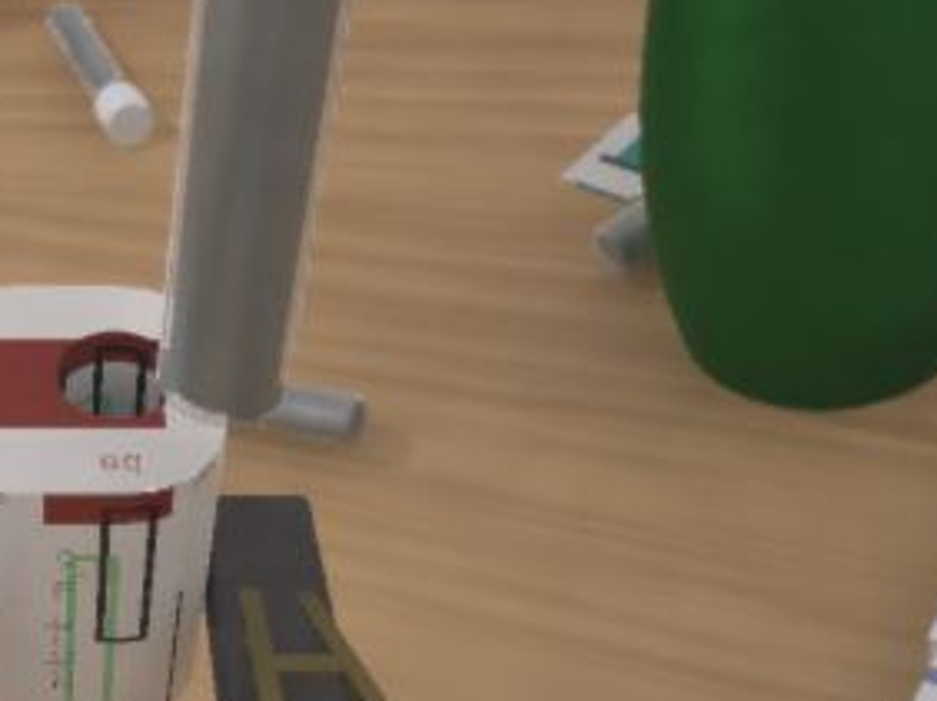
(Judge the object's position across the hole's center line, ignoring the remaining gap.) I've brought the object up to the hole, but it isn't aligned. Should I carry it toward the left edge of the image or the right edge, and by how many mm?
The left edge, 7.7 mm

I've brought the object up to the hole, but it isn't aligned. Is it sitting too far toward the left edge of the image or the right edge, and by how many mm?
The right edge, 7.7 mm

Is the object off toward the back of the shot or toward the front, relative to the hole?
Toward the front

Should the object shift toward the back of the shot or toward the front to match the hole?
Toward the back

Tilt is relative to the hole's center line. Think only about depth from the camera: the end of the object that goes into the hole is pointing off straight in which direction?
Toward the camera

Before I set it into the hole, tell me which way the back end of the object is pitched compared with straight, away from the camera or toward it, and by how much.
Away from the camera by 7°

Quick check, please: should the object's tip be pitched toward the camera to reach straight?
No
